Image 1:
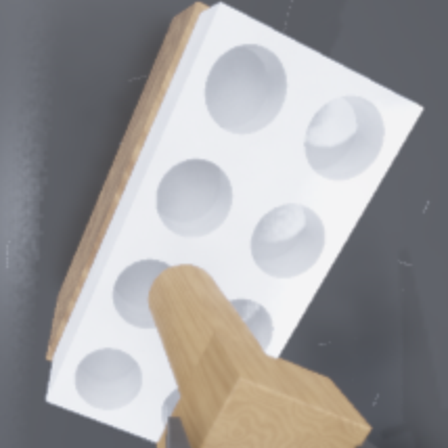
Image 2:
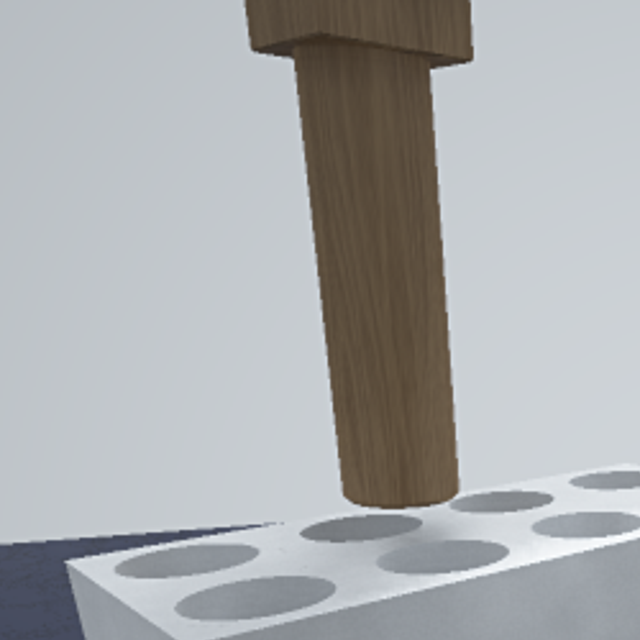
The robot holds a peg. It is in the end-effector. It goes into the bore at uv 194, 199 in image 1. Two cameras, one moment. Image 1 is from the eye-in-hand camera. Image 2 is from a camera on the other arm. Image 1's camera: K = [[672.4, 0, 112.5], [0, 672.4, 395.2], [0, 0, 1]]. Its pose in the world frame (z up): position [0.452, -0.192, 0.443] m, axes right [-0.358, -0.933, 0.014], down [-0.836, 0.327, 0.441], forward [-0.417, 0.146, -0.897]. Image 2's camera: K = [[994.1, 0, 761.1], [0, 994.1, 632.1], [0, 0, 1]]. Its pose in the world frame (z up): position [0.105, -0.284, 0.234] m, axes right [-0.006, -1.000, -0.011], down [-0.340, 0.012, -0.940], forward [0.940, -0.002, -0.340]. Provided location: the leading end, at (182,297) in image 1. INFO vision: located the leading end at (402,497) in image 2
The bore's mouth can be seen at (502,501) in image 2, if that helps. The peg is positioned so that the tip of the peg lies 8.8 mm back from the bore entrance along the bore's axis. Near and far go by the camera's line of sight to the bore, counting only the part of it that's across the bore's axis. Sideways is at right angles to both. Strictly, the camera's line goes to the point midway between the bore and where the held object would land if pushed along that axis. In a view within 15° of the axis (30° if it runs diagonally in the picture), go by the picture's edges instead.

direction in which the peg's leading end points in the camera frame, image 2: [-0.04, 0.93, 0.35]
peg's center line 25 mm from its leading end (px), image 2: (393,399)
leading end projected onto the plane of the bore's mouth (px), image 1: (180,290)
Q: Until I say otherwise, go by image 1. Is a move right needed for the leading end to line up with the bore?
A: yes
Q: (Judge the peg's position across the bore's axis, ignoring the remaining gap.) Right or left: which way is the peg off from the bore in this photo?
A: It's off to the left.
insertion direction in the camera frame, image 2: [0.01, 0.94, 0.34]
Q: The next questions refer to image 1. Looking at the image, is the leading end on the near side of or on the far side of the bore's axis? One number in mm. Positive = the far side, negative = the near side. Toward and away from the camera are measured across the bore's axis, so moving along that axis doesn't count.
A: +31.7
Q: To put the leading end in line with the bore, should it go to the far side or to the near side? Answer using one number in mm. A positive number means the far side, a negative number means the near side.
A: -31.7
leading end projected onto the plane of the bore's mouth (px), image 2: (407,529)
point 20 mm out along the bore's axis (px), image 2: (495,433)
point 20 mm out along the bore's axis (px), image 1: (200,208)
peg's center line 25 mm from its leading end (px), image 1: (193,317)
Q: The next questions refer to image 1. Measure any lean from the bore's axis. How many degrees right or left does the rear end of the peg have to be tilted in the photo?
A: 3° left.
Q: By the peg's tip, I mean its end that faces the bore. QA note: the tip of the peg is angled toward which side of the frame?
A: Left
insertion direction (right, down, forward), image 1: [-0.01, -0.44, 0.90]
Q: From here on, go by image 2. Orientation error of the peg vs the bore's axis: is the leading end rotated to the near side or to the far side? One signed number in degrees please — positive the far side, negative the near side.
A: +2
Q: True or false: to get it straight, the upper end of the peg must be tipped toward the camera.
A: False
